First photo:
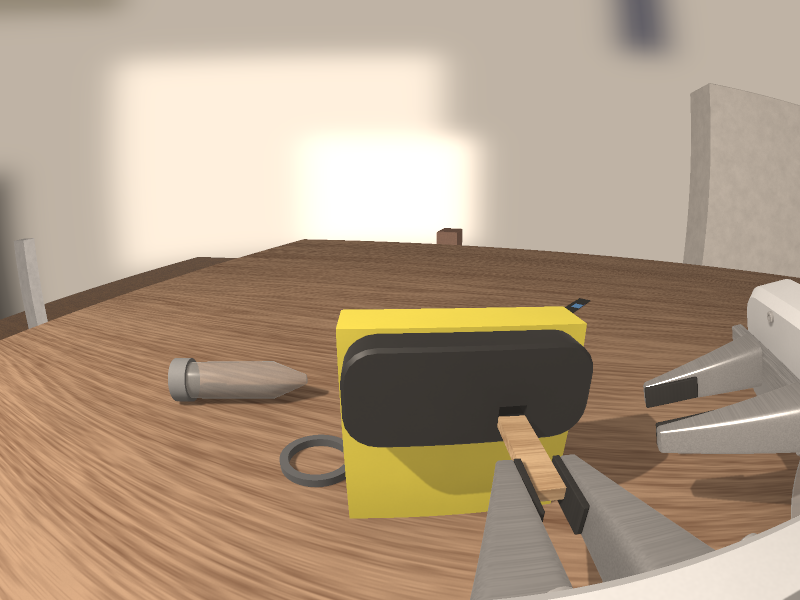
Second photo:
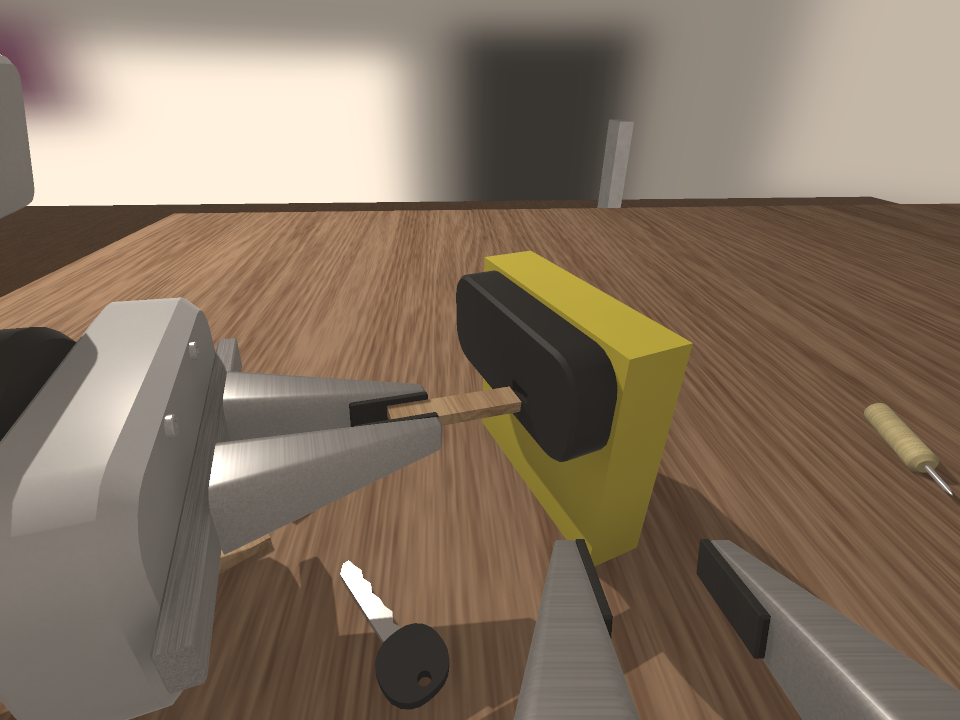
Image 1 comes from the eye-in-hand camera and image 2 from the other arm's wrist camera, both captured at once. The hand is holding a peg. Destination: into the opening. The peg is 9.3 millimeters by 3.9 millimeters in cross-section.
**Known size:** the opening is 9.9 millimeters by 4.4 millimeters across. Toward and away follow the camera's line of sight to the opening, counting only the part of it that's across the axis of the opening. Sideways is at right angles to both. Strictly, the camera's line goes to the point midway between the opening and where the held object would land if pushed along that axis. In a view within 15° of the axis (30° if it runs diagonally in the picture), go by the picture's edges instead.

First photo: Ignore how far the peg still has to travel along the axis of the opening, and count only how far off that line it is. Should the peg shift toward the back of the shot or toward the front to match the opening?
Toward the front
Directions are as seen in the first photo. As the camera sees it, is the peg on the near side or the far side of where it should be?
the far side
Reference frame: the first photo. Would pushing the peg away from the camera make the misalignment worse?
Yes
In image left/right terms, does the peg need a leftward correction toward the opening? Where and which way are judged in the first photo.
No
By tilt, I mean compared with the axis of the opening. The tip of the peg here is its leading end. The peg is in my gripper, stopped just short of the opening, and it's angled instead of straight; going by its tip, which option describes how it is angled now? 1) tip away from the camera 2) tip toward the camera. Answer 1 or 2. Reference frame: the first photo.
1
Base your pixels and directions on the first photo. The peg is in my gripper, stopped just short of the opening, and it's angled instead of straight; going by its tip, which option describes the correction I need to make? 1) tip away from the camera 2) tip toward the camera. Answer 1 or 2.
2
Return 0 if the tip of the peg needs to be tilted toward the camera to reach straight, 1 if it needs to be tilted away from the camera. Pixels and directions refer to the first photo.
0
